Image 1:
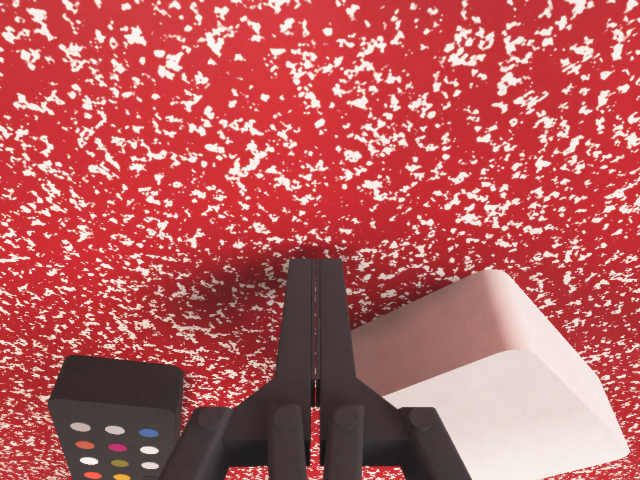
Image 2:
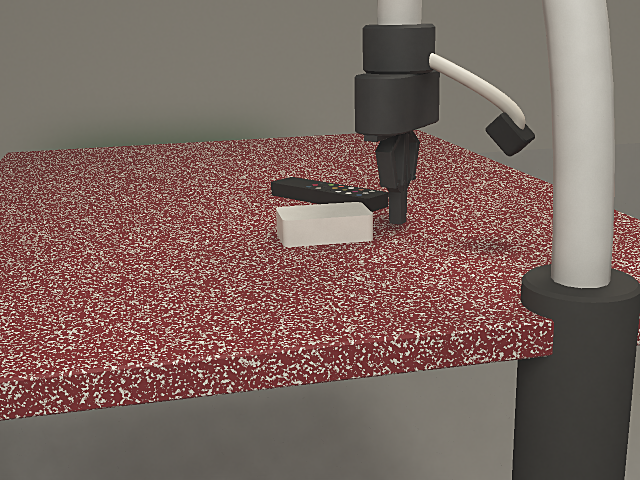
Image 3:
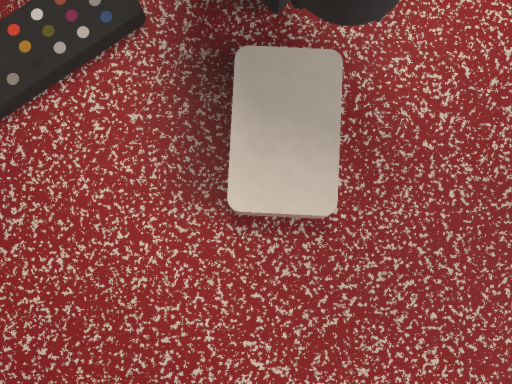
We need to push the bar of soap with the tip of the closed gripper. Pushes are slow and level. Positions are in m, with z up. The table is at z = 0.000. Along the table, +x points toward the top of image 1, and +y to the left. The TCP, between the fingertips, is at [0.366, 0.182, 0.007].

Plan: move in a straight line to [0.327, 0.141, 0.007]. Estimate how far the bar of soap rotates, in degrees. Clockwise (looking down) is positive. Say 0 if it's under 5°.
0

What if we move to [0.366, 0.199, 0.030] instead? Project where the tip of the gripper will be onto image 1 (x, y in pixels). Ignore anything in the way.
[247, 348]

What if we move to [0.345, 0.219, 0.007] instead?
[194, 320]
